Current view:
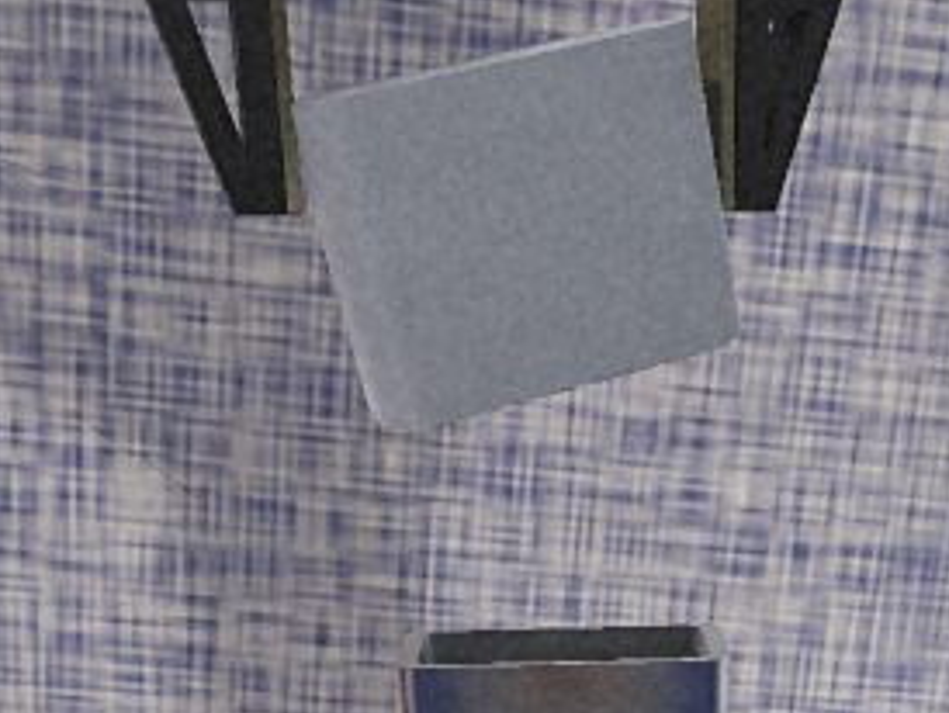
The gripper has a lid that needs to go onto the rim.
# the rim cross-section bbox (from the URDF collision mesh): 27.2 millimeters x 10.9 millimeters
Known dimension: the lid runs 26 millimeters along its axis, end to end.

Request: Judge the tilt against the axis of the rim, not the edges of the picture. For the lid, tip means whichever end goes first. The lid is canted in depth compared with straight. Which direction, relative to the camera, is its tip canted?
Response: Away from the camera

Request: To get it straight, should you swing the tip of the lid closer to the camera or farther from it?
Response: closer

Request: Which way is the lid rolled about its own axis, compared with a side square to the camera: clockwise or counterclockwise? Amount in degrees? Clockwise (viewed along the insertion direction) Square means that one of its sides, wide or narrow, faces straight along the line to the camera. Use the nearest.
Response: 12° counterclockwise

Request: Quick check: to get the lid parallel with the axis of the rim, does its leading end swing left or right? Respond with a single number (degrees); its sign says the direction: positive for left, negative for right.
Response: 11

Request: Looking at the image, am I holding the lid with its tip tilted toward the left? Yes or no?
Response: No

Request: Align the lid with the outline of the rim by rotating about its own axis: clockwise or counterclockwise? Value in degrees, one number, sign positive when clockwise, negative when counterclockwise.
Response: 14

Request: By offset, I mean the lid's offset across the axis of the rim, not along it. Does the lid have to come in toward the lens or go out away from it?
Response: in
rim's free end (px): [564, 644]
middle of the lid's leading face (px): [554, 370]
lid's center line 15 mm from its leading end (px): [515, 198]
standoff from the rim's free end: 20.9 mm
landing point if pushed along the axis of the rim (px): [561, 597]
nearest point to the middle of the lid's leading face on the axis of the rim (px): [556, 391]
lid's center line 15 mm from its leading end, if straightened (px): [549, 193]
